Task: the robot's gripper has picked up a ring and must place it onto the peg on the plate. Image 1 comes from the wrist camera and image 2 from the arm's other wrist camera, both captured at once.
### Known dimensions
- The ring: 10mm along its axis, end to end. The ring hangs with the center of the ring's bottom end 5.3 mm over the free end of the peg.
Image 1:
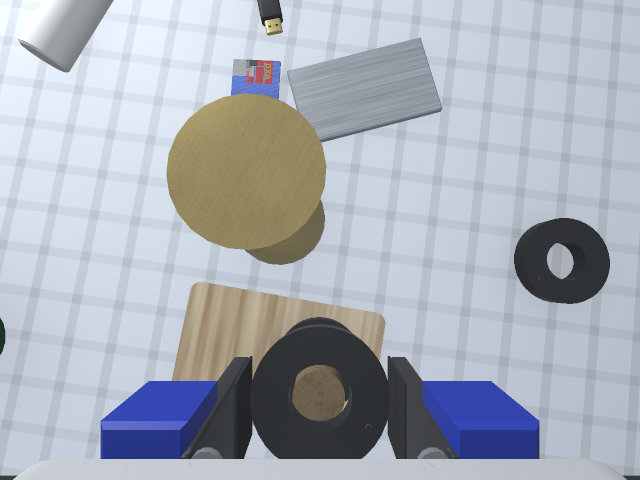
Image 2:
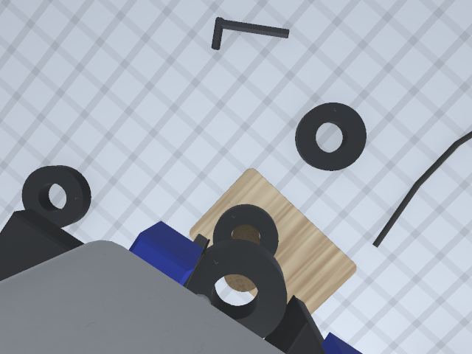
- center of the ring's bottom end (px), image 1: [320, 389]
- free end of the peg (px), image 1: [318, 397]
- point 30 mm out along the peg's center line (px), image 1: [318, 433]
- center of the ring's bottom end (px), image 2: [236, 284]
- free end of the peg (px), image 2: [242, 273]
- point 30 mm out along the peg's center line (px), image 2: [240, 309]
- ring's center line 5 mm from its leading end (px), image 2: [235, 290]
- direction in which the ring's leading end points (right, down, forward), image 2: [0.07, -0.11, 0.99]
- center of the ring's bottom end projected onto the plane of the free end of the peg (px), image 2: [237, 279]
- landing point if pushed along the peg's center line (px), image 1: [320, 385]

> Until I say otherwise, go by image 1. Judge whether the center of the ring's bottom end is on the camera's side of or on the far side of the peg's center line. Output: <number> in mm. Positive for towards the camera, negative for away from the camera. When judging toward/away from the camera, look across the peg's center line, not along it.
3.8

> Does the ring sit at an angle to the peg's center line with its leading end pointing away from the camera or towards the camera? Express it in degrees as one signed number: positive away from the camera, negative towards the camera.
2

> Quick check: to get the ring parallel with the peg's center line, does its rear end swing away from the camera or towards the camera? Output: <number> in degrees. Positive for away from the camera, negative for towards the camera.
2
